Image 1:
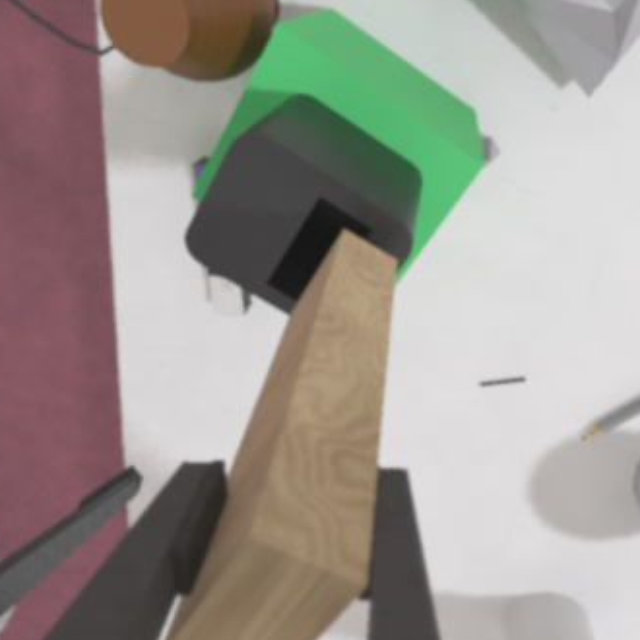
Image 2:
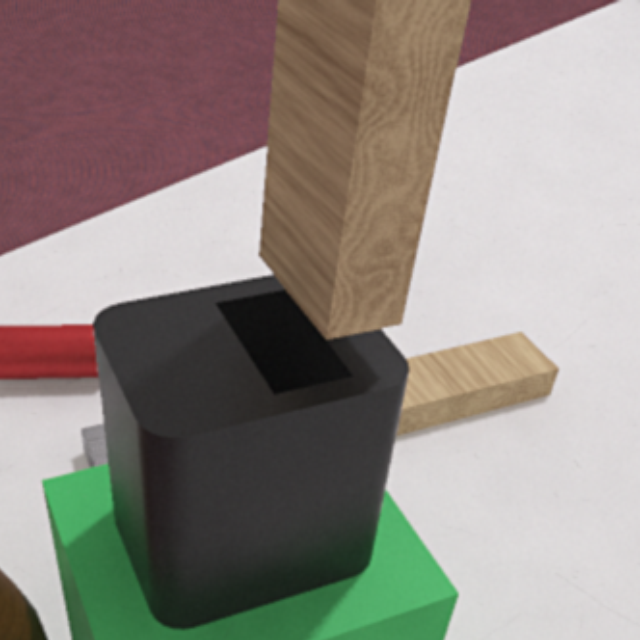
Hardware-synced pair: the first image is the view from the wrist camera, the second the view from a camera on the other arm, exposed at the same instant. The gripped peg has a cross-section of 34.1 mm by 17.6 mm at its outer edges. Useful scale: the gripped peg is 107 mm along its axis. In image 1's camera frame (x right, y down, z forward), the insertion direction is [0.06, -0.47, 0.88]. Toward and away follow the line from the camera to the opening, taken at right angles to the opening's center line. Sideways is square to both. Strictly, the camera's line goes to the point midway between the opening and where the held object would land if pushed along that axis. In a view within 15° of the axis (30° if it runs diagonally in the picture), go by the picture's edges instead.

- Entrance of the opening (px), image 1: (317, 257)
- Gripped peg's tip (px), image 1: (341, 289)
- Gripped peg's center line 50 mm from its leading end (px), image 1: (315, 391)
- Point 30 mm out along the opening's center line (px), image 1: (295, 303)
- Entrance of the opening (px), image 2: (281, 338)
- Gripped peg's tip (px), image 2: (327, 288)
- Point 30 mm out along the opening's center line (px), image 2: (290, 214)
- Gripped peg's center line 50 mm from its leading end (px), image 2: (361, 45)
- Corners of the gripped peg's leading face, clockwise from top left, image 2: (258, 255), (327, 245), (401, 324), (326, 339)
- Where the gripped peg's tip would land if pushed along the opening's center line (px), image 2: (322, 328)
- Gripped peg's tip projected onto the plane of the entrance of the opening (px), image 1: (346, 274)

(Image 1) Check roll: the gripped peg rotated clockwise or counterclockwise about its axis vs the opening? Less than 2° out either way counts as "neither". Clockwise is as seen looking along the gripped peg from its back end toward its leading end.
neither

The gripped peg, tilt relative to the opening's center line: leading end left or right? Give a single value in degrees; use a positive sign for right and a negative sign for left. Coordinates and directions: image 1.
-2

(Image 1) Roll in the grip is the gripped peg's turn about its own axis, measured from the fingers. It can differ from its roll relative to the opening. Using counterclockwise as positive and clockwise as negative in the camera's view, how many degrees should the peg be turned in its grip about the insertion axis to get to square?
+30°

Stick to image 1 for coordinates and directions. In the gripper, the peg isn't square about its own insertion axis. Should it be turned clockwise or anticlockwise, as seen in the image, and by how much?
anticlockwise, 30°

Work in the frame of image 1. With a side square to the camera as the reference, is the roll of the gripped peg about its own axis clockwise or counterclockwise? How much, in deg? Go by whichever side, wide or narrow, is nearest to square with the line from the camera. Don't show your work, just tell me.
Clockwise, 17°

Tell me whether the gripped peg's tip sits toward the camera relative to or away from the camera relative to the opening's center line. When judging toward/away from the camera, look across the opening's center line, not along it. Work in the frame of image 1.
Away

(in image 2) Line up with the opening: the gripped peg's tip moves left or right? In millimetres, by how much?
Left, 9.0 mm

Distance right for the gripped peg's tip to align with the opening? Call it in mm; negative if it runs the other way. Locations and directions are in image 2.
-9.0
